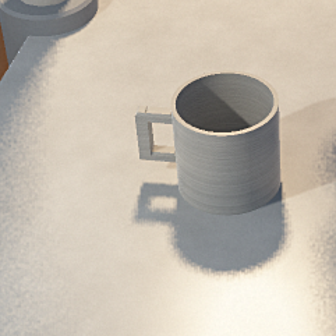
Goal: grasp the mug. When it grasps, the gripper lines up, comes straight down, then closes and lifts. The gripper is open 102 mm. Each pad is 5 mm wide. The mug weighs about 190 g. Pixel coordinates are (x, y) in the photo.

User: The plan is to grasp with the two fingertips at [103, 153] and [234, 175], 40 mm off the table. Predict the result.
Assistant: A finger hits the mug on the way in.
